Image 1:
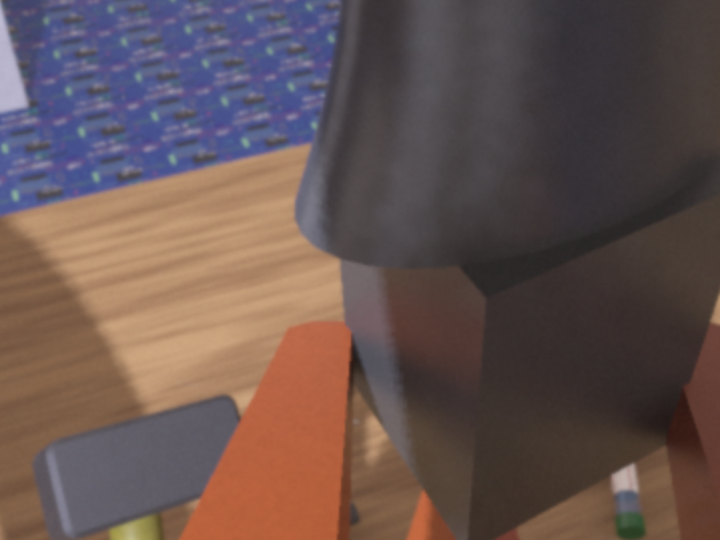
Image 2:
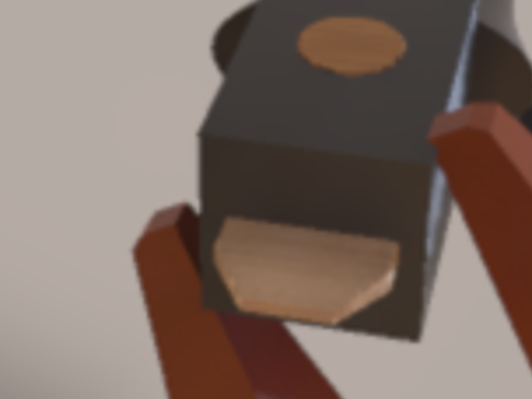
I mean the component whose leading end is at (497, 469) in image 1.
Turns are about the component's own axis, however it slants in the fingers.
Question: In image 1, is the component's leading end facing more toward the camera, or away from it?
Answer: away
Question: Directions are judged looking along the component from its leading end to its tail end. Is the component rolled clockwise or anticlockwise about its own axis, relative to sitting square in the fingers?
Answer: clockwise
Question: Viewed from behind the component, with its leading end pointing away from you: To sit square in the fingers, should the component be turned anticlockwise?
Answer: no
